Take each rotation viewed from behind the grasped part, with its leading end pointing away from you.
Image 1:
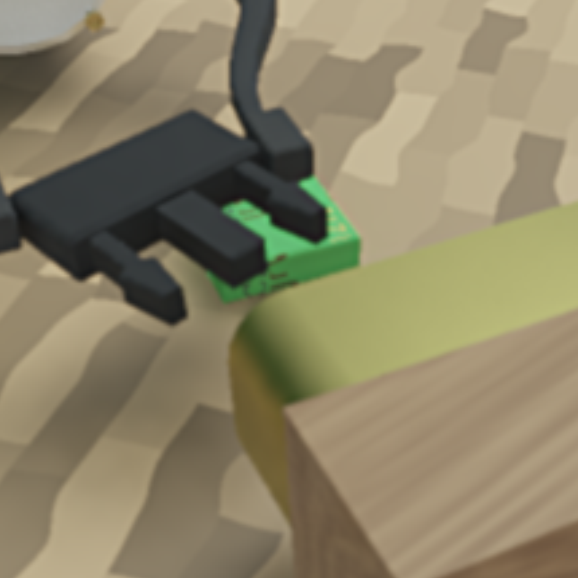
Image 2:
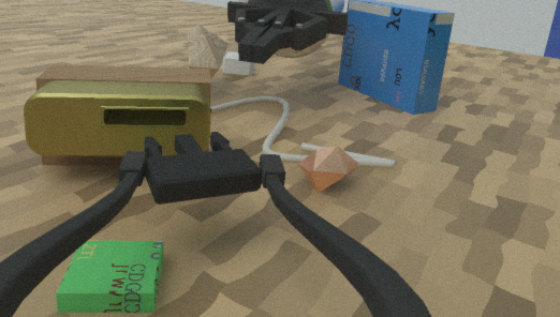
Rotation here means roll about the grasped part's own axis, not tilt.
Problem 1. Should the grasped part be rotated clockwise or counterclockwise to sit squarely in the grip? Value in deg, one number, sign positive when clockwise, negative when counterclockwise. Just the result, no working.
-2
